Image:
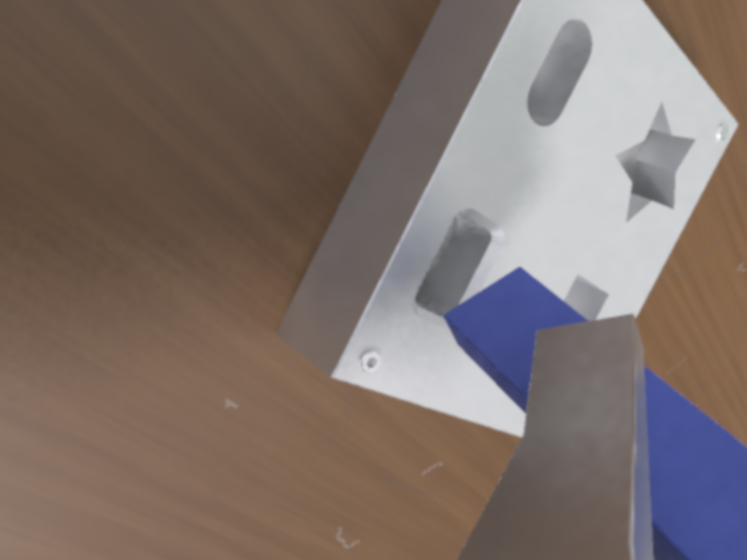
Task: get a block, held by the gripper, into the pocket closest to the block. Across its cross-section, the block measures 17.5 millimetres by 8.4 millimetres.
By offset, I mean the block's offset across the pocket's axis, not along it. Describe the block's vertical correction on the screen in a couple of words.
Move it up
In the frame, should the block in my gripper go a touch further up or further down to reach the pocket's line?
up
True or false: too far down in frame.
True
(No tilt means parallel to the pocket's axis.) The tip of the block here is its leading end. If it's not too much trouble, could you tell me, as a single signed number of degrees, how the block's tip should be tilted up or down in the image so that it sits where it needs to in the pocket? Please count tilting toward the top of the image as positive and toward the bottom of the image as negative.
-8.6°
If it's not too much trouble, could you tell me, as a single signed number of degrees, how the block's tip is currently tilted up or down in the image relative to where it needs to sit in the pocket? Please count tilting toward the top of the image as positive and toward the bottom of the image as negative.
+8.6°
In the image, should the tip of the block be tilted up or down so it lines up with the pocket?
down
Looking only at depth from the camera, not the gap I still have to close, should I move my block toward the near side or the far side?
Toward the far side.
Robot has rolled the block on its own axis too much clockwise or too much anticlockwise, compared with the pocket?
clockwise
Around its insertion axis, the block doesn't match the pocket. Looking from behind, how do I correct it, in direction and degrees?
Counter-clockwise by 30.7°
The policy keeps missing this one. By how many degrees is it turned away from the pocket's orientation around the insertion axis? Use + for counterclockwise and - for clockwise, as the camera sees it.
-30.7°
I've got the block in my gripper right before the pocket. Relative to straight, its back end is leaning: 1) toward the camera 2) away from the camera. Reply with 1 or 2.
1
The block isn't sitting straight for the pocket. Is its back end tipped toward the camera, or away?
Toward
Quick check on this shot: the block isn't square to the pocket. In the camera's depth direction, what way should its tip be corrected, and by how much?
Toward the camera, 5.1°
